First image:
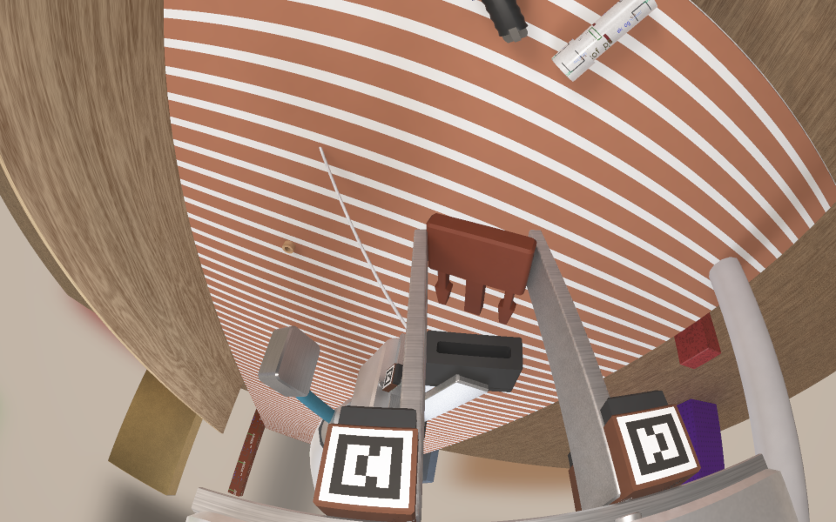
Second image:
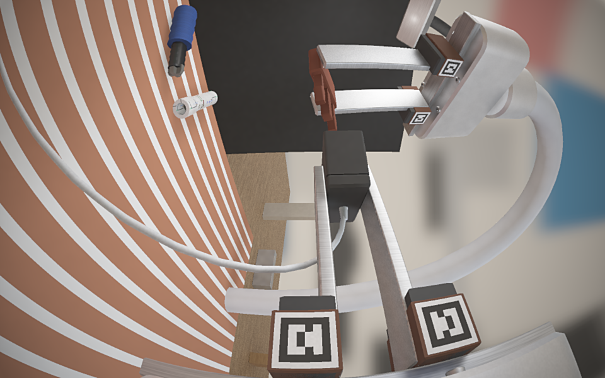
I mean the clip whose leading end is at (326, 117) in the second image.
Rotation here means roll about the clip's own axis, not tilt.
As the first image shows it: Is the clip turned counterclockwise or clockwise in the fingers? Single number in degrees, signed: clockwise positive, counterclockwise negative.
24
